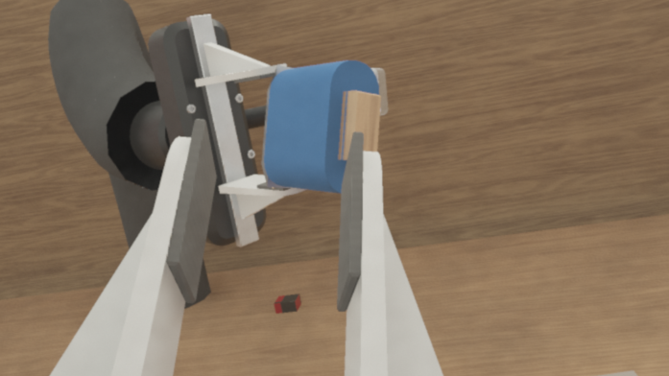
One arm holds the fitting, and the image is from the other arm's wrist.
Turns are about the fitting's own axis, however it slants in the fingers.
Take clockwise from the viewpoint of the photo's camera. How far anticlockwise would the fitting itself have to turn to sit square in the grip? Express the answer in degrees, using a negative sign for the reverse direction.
18.5
